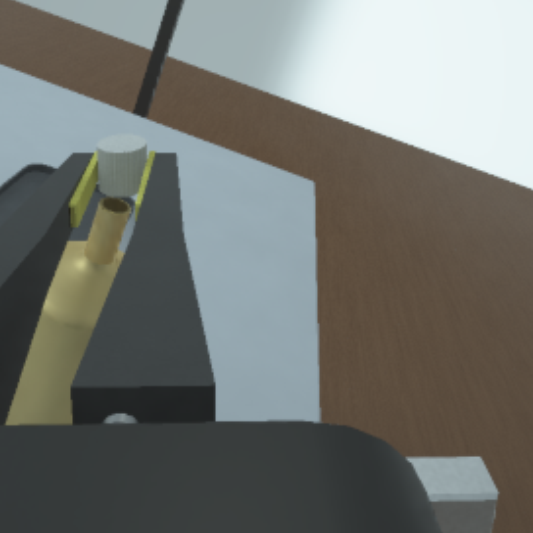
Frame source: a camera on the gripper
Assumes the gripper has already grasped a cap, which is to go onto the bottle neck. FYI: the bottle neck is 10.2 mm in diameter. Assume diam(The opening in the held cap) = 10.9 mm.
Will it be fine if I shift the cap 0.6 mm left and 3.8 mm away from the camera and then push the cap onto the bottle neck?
No. That move goes the wrong way. Tilt the cap's back end 18 degrees right, pivoting on its lower end. Shift the cap 0.6 mm left and 3.8 mm toward the camera. Then guide it straight on.
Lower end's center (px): x=123, y=185
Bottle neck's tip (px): x=115, y=205
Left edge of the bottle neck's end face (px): x=99, y=200
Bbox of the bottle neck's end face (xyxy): [99, 196, 131, 214]
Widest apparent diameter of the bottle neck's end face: 32 px
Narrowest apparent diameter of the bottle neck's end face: 16 px
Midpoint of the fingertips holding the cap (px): x=126, y=160
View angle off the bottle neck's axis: 61 degrees
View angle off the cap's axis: 64 degrees
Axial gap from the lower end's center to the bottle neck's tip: 5.3 mm
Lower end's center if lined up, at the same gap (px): x=120, y=190
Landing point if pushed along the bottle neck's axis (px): x=118, y=200
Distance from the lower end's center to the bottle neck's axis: 3.8 mm
